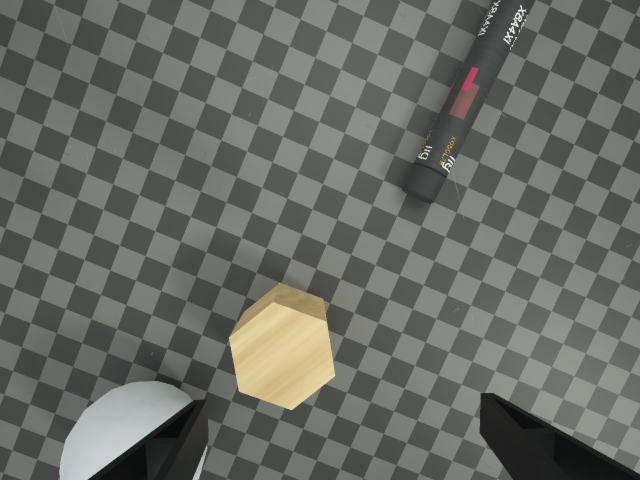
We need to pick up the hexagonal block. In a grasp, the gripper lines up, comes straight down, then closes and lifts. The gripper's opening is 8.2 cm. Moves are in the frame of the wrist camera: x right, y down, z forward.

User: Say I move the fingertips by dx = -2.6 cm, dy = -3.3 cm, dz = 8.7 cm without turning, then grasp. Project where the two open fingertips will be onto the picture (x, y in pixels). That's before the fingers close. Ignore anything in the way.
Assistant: [206, 279] and [364, 276]

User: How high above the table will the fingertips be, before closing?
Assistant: 1.0 cm

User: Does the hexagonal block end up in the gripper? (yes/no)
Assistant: no
